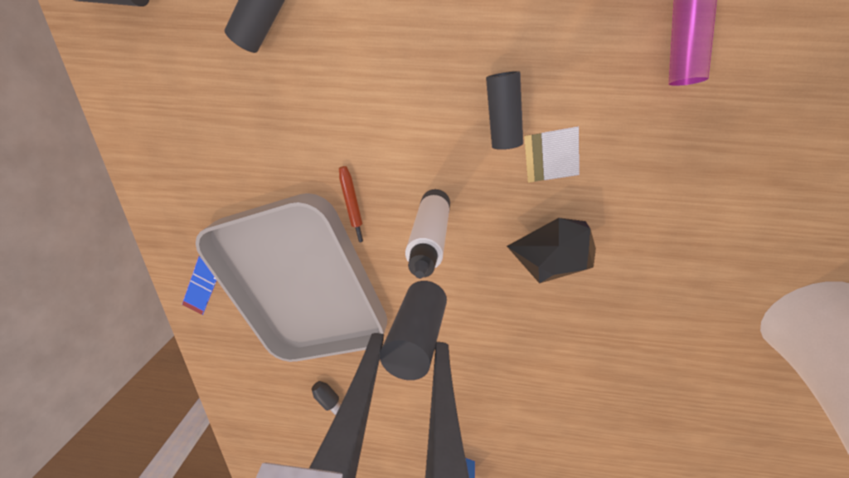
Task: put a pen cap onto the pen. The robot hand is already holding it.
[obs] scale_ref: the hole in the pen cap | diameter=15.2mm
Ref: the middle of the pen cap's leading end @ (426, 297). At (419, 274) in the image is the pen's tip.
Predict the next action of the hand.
Tilt the pen cap's back end 6° to the right and 2° further from the camera, pivoting on its leading end. Move the pen cap 5.3 mm to the left and 1.4 mm nearer to the camera. Then guide it straight on.
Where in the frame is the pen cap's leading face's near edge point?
(430, 280)
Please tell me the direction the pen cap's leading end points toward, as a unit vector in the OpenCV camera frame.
[0.21, -0.43, 0.88]
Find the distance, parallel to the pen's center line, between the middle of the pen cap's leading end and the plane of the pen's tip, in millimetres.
13.7 mm
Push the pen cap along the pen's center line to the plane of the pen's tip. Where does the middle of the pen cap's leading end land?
(429, 279)
